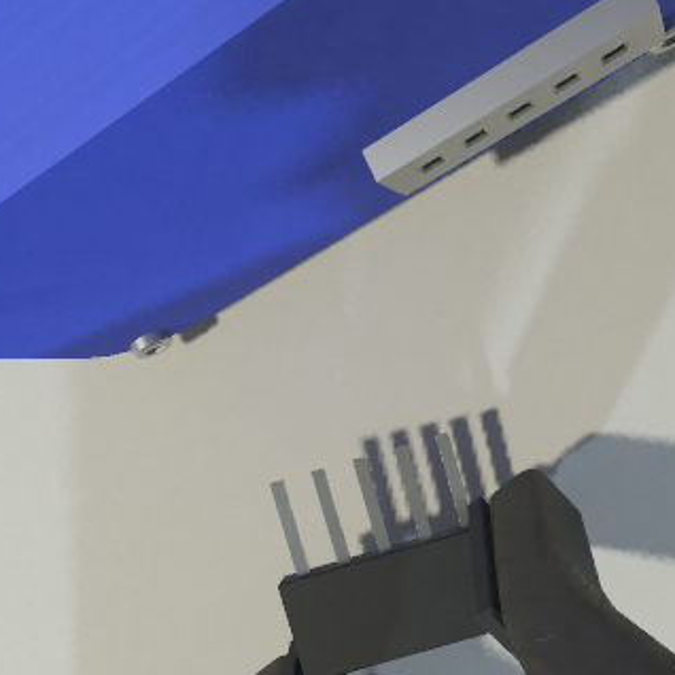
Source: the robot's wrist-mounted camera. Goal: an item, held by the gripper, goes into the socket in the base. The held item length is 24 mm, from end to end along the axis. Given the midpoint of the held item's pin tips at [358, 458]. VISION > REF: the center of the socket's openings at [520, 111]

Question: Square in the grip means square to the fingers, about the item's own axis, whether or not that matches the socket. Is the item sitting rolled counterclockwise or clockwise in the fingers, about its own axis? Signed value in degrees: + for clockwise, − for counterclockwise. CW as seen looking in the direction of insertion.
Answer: 18
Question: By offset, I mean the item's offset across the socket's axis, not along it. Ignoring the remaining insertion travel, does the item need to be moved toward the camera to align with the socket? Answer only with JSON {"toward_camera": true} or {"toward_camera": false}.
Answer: {"toward_camera": true}
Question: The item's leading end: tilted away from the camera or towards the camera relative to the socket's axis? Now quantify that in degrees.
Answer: 5° towards
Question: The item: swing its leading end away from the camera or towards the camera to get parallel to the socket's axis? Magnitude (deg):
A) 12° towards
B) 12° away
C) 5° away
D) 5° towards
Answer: C
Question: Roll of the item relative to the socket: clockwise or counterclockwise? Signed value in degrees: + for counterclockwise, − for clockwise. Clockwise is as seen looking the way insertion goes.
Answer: -19
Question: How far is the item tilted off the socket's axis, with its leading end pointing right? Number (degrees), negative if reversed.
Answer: 10
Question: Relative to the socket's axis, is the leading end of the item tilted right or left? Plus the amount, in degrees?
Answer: 10° right
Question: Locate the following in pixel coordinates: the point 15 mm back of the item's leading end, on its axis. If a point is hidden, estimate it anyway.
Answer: [393, 578]
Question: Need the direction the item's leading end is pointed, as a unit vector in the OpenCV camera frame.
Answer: [-0.28, -0.96, -0.08]
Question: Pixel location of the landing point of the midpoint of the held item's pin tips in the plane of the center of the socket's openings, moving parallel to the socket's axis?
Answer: [276, 283]
